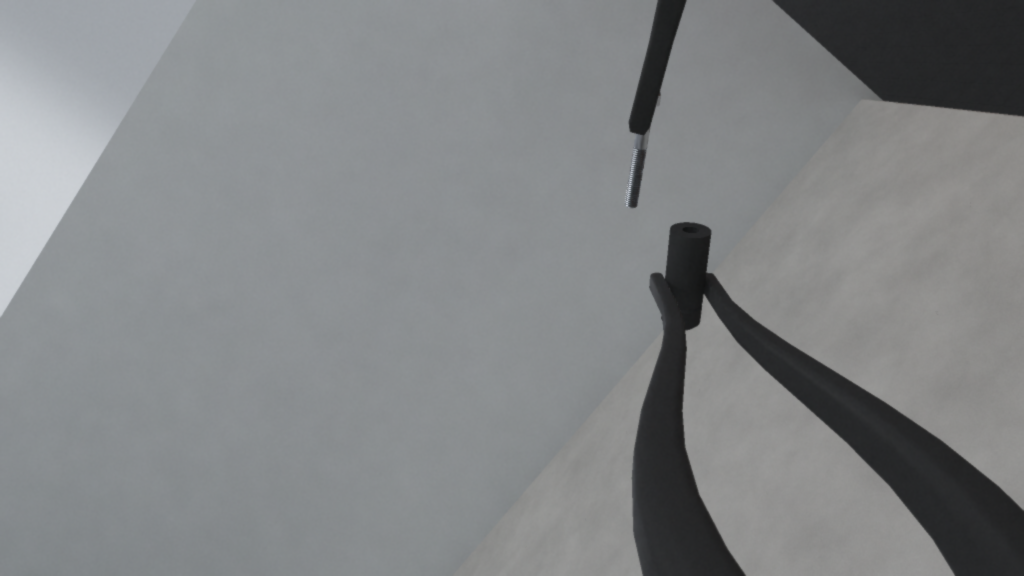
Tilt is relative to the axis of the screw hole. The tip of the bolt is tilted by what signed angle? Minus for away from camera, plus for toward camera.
-7°

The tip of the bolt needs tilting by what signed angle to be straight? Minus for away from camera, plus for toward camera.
+7°

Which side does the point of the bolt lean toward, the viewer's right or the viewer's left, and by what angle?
The viewer's left, 5°

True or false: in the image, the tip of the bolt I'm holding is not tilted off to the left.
False

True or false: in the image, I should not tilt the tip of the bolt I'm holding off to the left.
True

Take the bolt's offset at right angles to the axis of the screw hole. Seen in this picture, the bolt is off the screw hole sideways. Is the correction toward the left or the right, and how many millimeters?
Toward the right, 13.6 mm
